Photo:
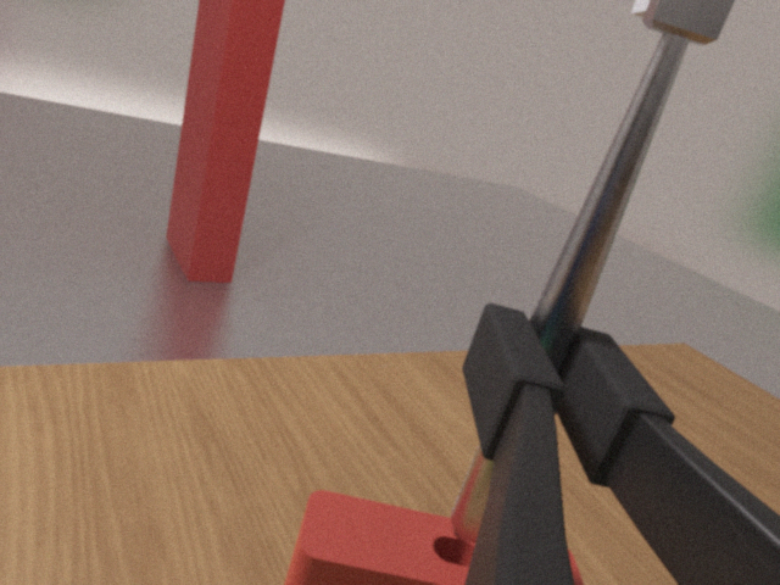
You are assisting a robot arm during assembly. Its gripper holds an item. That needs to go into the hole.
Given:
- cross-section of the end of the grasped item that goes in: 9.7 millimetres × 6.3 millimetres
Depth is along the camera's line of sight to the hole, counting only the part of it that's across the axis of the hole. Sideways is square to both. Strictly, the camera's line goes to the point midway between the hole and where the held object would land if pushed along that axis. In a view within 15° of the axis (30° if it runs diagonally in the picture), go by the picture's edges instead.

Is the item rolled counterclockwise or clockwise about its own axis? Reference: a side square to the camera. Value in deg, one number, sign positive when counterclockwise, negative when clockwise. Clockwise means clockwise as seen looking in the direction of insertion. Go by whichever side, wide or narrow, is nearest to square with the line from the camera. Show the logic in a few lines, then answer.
Across its lower end, its midline runs from (453, 532) to (478, 537)
Square to the camera, that would run from (453, 528) to (477, 541)
So it's rolled about 23° counterclockwise
Answer: 23
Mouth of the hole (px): (456, 551)
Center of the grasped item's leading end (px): (465, 535)
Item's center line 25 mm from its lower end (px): (503, 445)
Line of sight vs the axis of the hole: 49°
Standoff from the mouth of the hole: 5.2 mm
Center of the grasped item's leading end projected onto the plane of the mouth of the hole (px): (458, 552)
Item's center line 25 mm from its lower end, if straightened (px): (503, 445)
